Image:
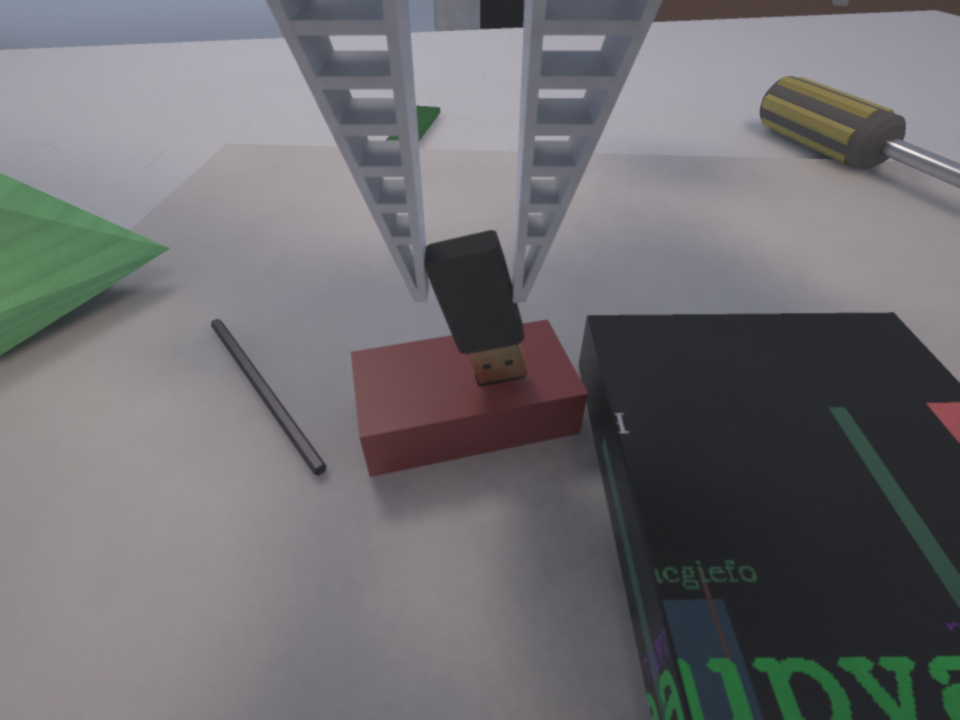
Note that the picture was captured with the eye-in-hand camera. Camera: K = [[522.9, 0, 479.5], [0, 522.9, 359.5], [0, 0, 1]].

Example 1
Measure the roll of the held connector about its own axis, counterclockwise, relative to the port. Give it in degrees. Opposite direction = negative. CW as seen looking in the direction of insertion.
-14
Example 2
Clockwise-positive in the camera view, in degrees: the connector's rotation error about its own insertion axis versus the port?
14°
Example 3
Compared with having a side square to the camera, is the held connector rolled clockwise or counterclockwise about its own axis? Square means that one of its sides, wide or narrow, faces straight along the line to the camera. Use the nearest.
Clockwise
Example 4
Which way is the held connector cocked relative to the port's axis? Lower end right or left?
Right
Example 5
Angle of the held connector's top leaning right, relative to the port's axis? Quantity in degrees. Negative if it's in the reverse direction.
-14
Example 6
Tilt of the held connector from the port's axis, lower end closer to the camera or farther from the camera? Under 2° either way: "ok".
Farther
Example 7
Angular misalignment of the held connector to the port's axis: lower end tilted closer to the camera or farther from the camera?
Farther
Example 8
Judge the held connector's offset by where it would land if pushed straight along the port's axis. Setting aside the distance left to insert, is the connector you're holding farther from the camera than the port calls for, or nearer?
Nearer
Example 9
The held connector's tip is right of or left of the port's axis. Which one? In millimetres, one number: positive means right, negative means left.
0.6
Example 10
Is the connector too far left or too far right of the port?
right
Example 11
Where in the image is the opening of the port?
[500, 375]
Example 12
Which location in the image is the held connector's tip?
[502, 373]
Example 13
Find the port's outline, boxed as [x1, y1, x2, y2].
[473, 364, 527, 387]
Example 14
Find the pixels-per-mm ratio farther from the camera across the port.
2.8
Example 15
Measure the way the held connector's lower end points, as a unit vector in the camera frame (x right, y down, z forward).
[0.25, 0.67, 0.70]
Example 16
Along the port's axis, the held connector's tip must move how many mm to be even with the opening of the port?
1.7 mm
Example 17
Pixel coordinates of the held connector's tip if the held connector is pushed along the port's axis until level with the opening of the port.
[502, 378]
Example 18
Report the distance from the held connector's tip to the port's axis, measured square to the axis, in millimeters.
1.0
